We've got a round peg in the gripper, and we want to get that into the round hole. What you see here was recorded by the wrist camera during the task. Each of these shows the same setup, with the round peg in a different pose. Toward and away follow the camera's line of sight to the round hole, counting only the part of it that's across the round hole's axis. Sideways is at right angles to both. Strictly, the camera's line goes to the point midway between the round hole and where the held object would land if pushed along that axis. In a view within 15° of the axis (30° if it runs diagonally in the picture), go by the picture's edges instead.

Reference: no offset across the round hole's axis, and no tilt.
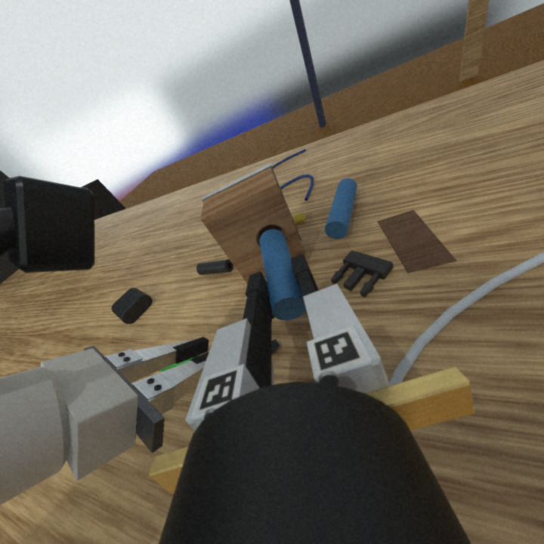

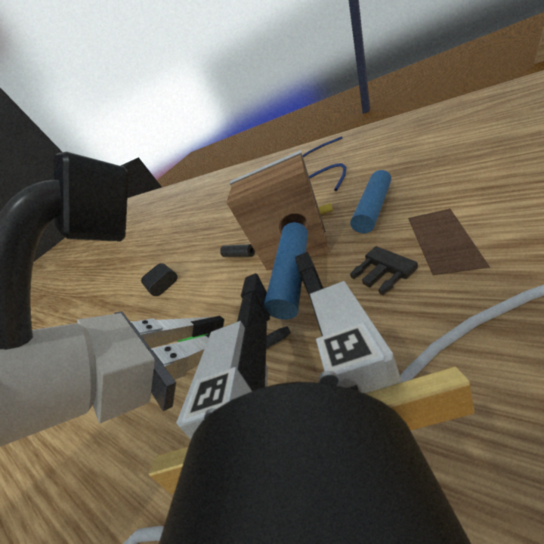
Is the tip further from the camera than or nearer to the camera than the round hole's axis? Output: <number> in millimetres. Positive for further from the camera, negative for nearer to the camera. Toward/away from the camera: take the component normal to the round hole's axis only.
0.1

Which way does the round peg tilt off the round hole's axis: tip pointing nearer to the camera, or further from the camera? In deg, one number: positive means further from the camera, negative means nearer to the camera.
-1.8
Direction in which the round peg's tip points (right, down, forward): [0.18, -0.72, 0.67]

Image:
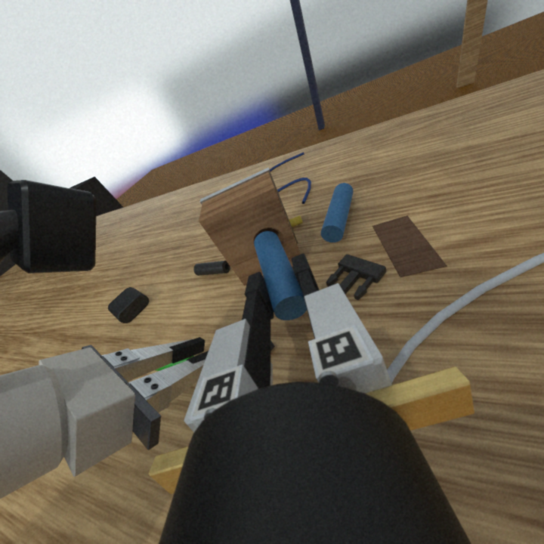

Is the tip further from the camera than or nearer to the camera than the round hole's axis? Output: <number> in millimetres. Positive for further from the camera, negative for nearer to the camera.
-2.8

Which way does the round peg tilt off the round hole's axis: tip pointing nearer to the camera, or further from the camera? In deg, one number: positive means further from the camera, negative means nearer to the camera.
0.7
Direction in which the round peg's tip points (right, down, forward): [-0.21, -0.62, 0.75]

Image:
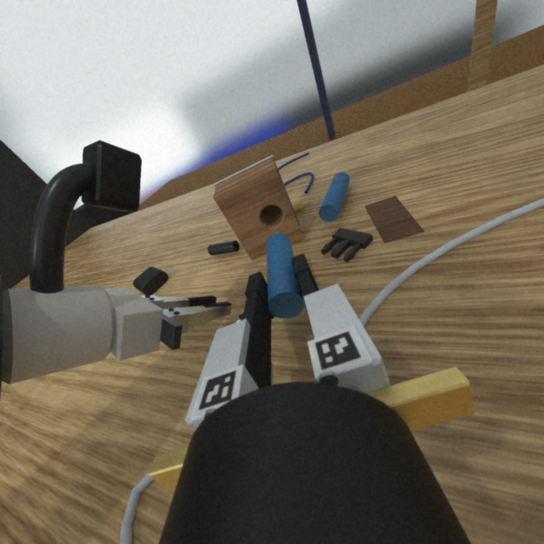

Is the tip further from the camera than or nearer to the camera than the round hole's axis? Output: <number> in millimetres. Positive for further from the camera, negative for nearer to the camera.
3.5

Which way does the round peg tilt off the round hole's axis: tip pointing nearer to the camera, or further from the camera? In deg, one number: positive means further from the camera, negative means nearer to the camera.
3.7
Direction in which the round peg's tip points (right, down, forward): [-0.04, -0.58, 0.82]

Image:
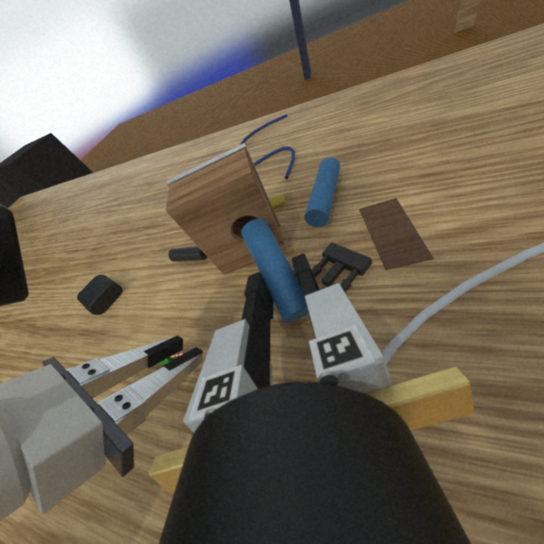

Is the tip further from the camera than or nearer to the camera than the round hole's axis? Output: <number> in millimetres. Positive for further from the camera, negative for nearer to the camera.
-1.7

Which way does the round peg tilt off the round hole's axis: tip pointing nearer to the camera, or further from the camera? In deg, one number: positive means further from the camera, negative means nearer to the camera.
-12.1
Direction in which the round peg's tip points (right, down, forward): [-0.41, -0.80, 0.44]

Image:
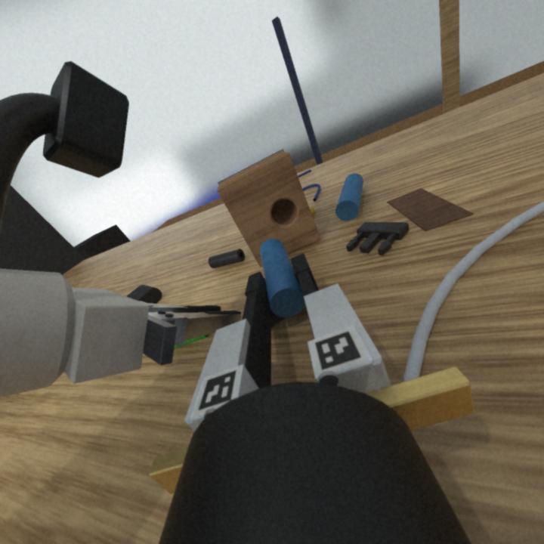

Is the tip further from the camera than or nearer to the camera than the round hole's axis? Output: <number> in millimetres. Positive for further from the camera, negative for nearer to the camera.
23.1

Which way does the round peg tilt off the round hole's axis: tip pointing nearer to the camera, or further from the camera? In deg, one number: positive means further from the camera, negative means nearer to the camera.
0.0
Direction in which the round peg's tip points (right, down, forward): [-0.12, -0.49, 0.86]
